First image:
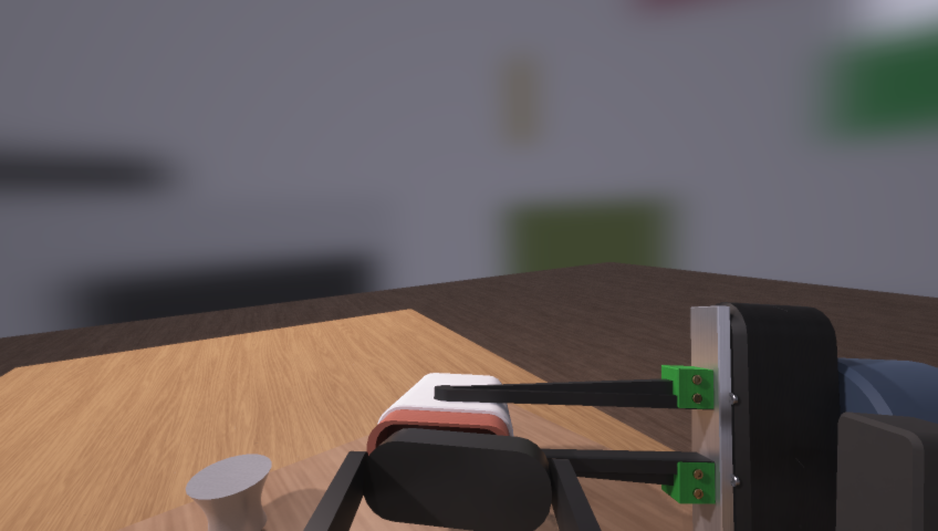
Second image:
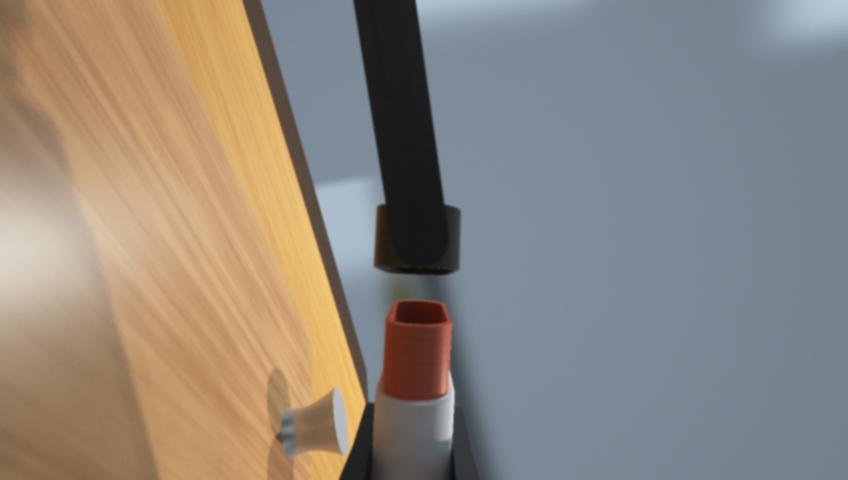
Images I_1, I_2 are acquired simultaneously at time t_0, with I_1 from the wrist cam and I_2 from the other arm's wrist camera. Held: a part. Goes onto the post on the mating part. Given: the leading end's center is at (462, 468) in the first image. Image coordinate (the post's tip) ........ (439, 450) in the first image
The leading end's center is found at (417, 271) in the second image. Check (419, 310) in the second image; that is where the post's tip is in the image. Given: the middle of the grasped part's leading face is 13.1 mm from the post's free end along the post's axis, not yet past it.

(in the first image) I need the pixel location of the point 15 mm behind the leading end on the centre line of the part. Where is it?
(454, 486)

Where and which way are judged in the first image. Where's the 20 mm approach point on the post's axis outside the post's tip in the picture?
(431, 470)

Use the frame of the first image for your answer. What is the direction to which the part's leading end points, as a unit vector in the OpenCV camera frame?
[0.13, 0.11, 0.99]

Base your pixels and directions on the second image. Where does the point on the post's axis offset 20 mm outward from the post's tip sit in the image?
(422, 248)

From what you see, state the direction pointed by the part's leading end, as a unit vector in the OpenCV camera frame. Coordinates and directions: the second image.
[-0.04, 0.99, -0.11]

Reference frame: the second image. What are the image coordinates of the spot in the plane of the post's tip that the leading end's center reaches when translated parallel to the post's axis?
(414, 315)

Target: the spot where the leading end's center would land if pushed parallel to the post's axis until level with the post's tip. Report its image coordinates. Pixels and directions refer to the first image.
(465, 455)

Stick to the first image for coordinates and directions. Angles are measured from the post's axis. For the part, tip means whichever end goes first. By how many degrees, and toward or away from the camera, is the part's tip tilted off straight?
2 degrees, toward the camera.

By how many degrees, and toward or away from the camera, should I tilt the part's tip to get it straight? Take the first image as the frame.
2 degrees, away from the camera.

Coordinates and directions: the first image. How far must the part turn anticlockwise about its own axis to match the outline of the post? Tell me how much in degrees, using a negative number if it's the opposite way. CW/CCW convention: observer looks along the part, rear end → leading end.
0

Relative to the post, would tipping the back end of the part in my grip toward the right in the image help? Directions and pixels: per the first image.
Yes
